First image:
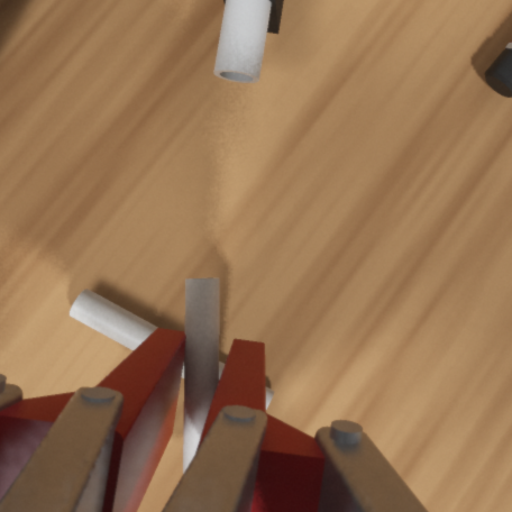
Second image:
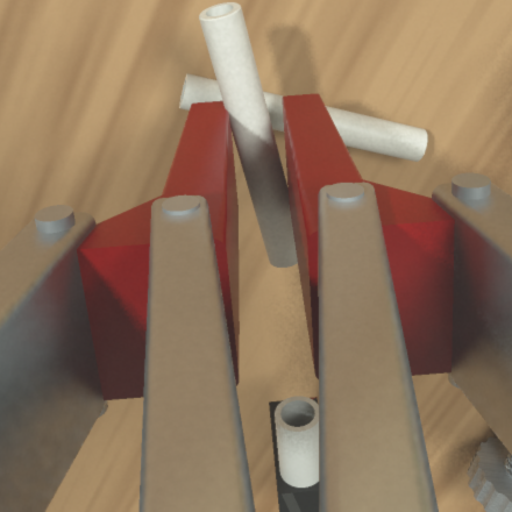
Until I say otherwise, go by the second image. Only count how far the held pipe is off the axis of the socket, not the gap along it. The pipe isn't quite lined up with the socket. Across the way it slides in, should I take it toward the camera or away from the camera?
away
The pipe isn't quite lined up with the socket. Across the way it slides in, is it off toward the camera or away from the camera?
toward
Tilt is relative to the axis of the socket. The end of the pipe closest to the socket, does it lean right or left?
It leans right.
